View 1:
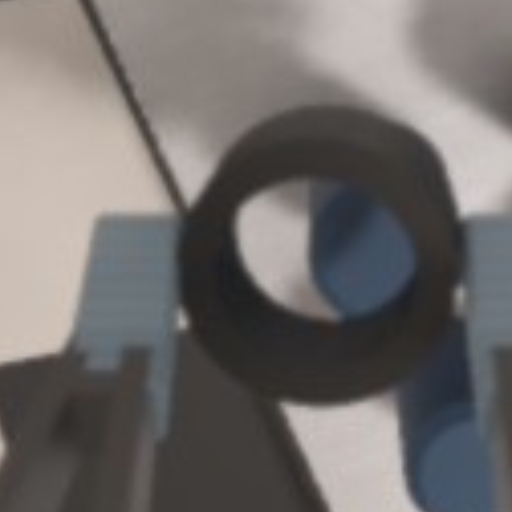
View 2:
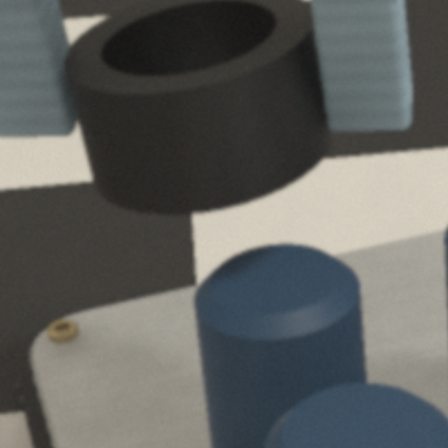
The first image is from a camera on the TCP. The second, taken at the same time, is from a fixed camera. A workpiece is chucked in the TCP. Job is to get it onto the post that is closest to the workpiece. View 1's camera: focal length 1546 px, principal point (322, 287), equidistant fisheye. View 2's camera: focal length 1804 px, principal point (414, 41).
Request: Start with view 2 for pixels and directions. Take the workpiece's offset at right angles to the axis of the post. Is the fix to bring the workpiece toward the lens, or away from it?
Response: Toward the lens, 8.5 mm.
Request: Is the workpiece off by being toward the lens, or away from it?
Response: Away from the lens, 8.5 mm.
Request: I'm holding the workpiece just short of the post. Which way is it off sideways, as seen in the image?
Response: Left.
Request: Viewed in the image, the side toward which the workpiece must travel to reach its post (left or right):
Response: Right
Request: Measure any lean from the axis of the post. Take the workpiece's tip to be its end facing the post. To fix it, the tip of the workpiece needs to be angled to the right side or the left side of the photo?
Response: It needs to be angled to the left side.
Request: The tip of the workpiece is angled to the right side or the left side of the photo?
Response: It is angled to the right side.
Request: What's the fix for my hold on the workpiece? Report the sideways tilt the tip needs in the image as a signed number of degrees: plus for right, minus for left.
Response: -6°
